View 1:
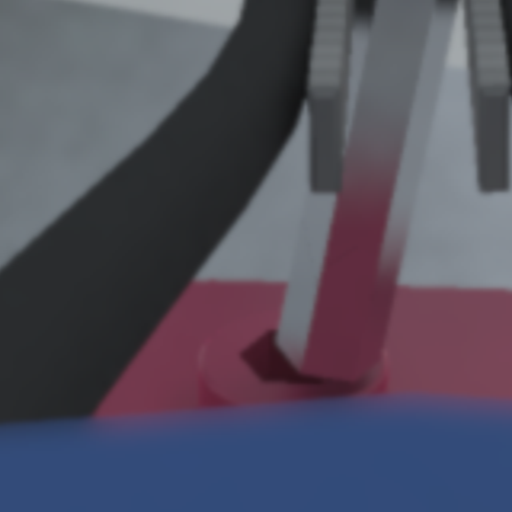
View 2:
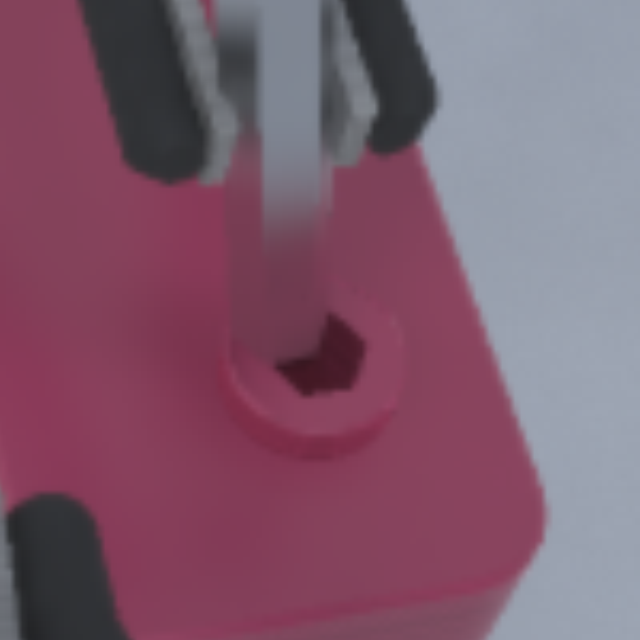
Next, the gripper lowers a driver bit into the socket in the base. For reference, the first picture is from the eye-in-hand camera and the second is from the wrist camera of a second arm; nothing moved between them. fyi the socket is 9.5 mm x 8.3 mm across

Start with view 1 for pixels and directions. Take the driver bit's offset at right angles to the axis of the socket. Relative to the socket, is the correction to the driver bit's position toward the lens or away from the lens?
Away from the lens

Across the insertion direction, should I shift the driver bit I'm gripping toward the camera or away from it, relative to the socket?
I should shift it away from the camera.

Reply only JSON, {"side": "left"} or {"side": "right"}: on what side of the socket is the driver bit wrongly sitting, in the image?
{"side": "right"}

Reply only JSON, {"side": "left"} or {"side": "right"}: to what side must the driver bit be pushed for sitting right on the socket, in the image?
{"side": "left"}

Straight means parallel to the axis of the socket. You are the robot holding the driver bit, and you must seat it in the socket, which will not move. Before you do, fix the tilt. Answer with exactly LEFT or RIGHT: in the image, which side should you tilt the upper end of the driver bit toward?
LEFT

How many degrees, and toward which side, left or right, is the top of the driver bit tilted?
9 degrees, right

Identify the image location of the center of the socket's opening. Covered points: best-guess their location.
(293, 356)

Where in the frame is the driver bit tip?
(327, 357)

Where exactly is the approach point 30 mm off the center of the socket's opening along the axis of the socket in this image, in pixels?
(300, 27)

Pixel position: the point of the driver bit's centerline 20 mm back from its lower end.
(372, 141)

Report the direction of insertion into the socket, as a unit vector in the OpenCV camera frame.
[-0.03, 0.97, 0.26]

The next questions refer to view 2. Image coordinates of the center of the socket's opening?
(316, 352)

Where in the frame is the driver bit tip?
(279, 324)

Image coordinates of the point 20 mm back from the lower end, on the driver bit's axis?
(278, 211)

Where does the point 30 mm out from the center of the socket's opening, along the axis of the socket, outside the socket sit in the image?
(378, 165)

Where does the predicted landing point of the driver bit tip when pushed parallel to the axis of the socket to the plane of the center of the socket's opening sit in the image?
(277, 333)

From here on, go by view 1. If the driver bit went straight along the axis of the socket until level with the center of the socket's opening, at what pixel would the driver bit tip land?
(326, 373)
